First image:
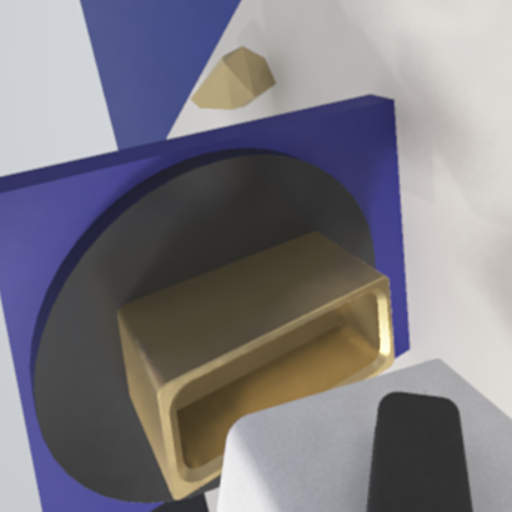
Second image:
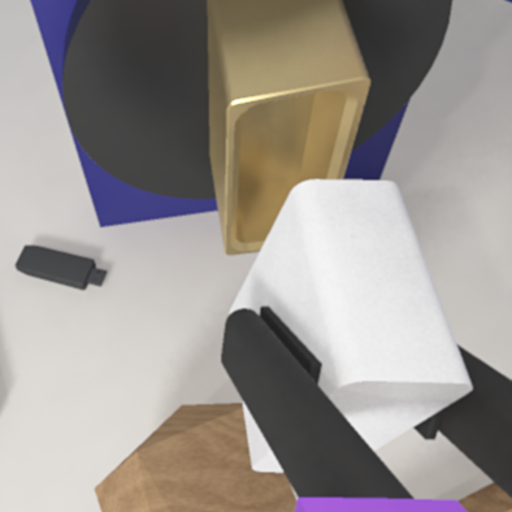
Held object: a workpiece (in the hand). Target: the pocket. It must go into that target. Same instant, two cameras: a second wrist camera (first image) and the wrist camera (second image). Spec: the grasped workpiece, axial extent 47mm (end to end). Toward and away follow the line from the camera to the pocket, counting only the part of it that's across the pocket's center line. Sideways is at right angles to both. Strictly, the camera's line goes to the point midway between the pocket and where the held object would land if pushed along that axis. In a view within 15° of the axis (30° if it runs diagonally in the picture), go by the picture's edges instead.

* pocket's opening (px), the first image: x=295, y=375
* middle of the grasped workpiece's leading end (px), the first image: x=346, y=430
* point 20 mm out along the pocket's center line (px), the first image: x=334, y=419
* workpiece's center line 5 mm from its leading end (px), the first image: x=357, y=444
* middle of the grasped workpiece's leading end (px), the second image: x=300, y=261
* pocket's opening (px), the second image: x=283, y=185
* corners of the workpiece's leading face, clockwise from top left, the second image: x=297, y=179, x=405, y=180, x=302, y=318, x=226, y=317
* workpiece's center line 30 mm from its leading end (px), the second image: x=324, y=366
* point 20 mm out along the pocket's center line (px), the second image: x=296, y=245
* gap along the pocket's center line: 24.7 mm
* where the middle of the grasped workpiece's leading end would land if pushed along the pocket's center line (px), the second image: x=283, y=186
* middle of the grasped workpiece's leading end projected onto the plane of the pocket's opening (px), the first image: x=296, y=374

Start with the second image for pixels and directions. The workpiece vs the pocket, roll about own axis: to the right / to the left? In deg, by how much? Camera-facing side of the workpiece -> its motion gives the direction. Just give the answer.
right, 14°

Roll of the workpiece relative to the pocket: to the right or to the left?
right

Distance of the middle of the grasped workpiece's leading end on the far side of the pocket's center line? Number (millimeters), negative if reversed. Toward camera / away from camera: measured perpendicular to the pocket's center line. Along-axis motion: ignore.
0.4

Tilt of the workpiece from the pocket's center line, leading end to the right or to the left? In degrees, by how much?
0°

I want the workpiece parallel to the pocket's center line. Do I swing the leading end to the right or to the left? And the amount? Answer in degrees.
0°

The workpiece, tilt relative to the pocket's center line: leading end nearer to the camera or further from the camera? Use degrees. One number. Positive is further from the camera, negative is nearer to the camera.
3

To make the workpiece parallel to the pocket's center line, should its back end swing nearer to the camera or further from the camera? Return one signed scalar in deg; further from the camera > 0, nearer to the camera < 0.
3

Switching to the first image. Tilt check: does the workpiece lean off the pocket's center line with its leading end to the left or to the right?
right

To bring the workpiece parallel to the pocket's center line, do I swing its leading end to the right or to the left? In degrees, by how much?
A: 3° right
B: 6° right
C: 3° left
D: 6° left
C
